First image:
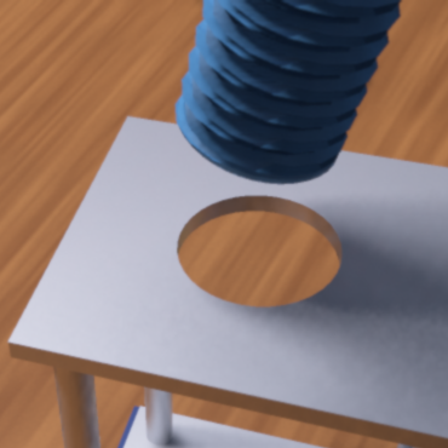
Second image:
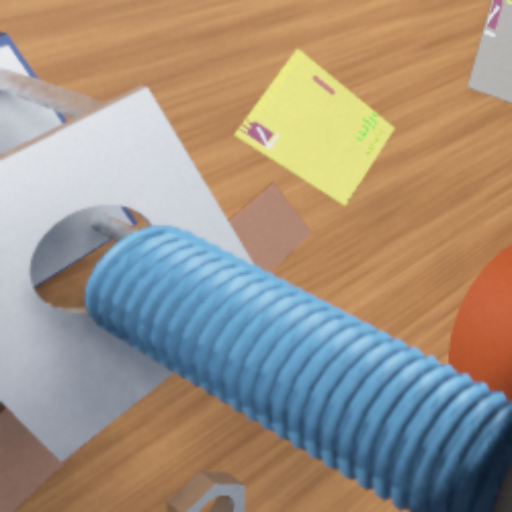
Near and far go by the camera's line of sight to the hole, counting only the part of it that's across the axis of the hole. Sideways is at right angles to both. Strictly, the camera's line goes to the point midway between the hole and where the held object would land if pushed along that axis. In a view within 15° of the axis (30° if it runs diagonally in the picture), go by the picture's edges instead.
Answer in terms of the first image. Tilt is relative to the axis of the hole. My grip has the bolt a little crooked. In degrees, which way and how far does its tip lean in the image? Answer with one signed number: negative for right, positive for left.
13°

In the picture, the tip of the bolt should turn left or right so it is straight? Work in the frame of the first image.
right

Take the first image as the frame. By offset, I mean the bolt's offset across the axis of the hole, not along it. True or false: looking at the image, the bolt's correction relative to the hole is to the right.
True

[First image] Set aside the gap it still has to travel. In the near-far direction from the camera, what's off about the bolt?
It's too far from the camera.

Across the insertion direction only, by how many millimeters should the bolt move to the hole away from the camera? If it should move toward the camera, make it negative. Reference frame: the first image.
-1 mm

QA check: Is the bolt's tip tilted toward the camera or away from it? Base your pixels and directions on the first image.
The tip is tilted 2° toward the camera.

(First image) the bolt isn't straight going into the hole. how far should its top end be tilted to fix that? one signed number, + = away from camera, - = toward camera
-2°

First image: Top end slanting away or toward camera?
away
